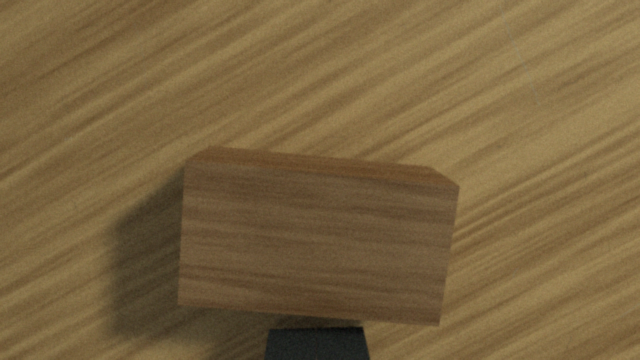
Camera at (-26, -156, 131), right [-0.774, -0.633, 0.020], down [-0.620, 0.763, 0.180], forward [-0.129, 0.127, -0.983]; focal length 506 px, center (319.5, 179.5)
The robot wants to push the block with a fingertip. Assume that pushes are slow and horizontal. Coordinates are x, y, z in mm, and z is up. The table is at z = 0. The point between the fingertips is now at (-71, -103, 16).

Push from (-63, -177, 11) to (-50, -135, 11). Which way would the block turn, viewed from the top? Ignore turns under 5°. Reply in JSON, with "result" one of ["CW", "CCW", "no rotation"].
{"result": "CW"}
